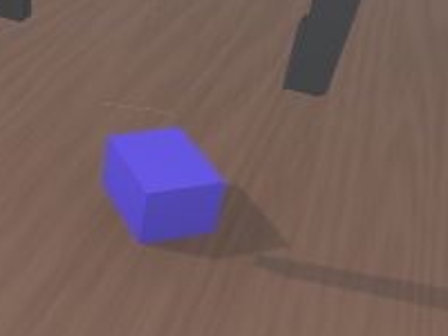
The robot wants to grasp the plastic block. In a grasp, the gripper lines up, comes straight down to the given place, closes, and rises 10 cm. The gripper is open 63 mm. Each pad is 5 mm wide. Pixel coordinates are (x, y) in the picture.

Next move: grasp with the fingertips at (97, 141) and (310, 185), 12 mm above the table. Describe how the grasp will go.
A finger catches its edge, and pushes it aside.
